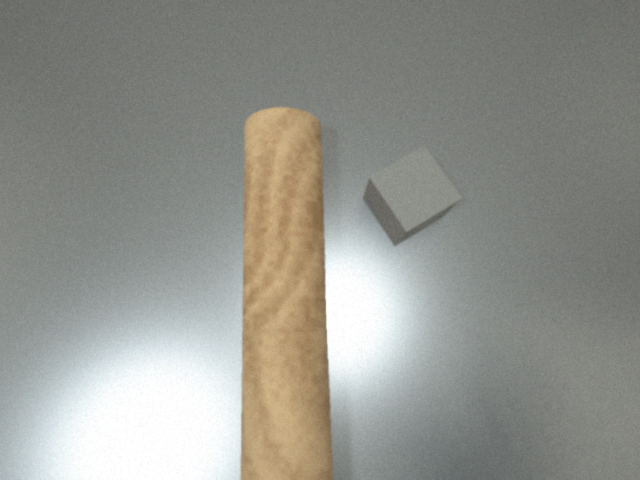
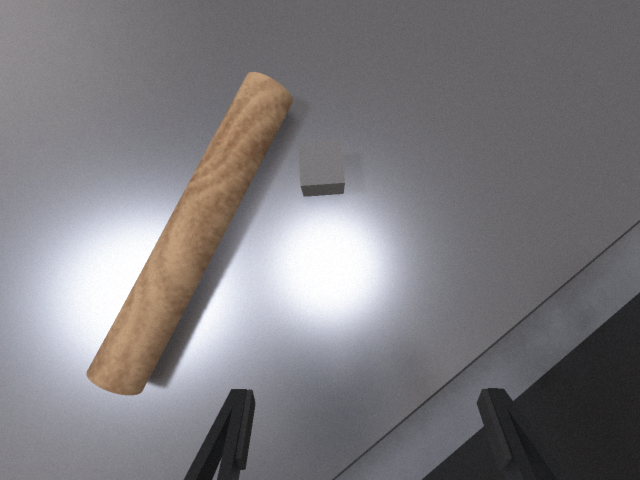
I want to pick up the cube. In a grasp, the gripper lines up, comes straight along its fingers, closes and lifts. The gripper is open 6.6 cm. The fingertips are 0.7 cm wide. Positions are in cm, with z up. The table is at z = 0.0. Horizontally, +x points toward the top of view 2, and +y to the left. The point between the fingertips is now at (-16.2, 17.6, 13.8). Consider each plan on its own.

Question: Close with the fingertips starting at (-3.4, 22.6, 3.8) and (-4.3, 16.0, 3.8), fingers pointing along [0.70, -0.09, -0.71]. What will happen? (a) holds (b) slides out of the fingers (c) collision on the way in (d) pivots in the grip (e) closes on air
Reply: e

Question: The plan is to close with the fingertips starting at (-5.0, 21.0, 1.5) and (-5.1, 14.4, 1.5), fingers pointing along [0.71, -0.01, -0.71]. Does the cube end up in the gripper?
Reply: Yes

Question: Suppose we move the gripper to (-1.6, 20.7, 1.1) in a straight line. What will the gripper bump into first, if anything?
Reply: The rod
